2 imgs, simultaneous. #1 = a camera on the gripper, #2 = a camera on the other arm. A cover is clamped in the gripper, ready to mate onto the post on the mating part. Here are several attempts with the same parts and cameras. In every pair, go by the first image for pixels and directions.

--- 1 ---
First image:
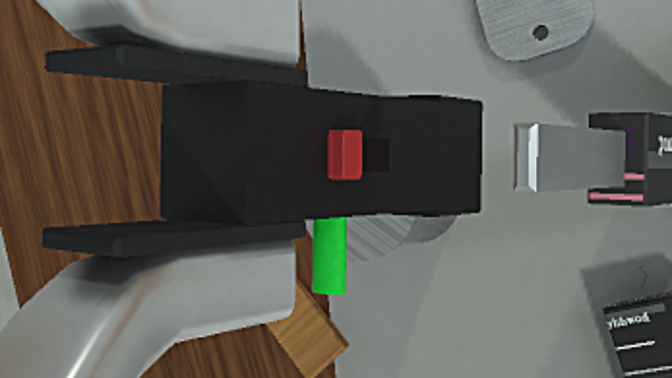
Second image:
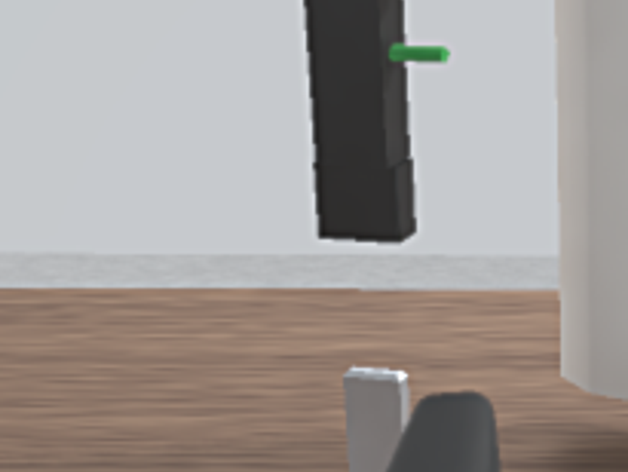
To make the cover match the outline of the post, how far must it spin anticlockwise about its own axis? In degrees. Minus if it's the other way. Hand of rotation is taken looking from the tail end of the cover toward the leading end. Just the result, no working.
0
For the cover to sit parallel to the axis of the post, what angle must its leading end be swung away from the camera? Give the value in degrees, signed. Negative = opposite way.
0
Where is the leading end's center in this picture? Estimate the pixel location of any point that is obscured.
(454,156)
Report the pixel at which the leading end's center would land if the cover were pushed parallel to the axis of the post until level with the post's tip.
(523,157)

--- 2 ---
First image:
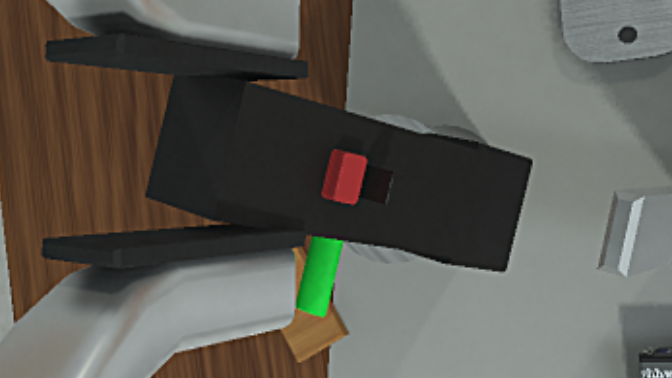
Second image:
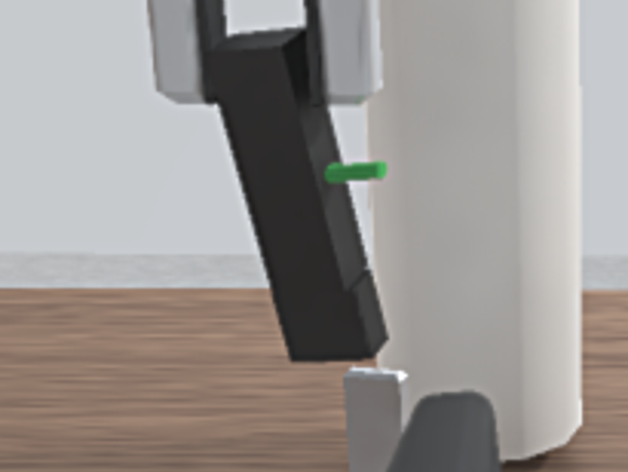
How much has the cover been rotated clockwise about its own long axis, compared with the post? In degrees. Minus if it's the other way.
-1
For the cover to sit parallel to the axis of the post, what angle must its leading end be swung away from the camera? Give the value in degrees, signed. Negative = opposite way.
6
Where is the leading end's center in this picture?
(493,209)
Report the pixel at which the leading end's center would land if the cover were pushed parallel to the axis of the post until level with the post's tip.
(516,207)
